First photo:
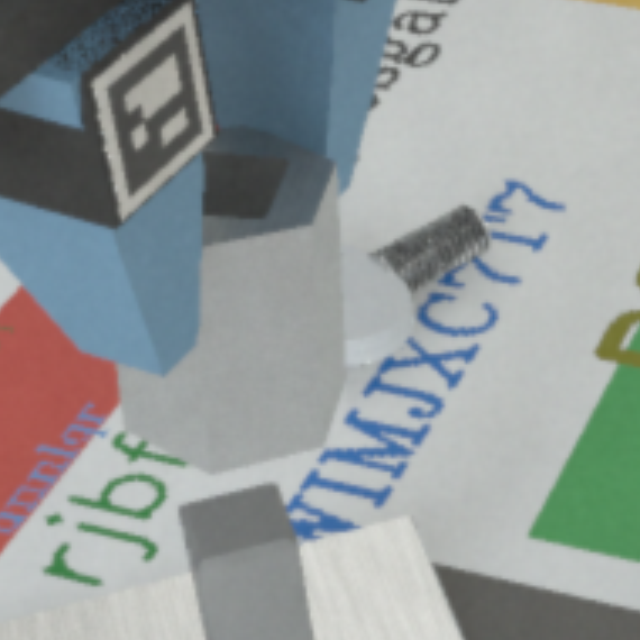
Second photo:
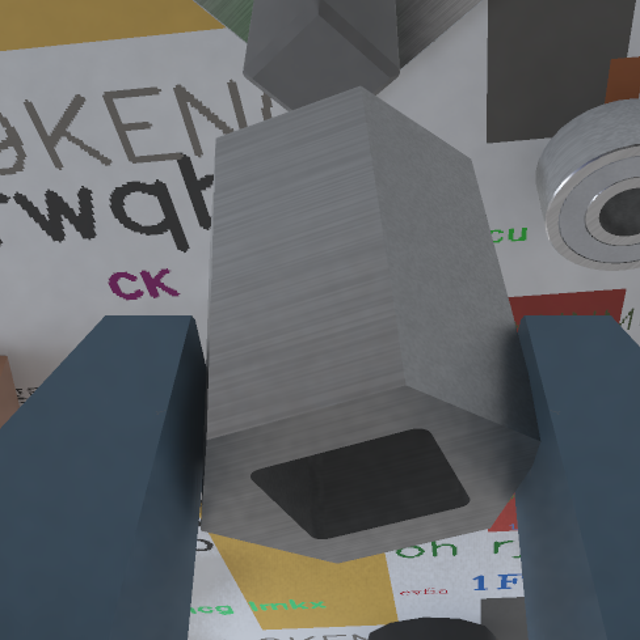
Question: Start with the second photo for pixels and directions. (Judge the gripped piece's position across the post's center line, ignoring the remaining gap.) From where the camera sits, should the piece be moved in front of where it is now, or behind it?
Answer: in front
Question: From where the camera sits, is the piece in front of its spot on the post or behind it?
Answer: behind
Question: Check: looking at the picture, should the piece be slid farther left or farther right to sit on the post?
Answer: Farther left
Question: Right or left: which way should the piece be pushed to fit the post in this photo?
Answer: It should be pushed to the left.
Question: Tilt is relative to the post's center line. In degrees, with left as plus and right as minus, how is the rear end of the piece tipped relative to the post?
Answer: -5°
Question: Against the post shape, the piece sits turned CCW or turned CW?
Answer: CW
